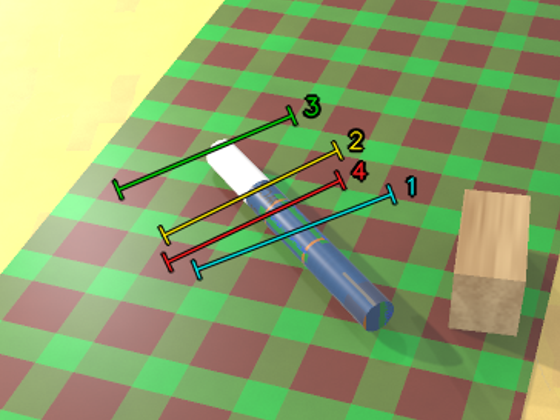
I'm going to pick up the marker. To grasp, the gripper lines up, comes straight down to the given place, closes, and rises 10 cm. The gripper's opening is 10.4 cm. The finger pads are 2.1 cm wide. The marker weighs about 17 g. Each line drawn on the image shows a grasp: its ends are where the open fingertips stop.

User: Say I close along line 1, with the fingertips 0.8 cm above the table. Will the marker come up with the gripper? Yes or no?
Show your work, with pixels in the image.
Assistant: Open fingertips: (196, 269) and (391, 194)
Way in: clear.
The fingers overlap it by 0.8 cm from their tips.
Width at the pads: 1.6 cm
Once gripped, the pads press on it about 5° from head-on.
Weight: about 17 g
Center of mass: (292, 227), 0.3 cm horizontally from the middle of where it's gripped
The pads can hold that.
Answer: Yes
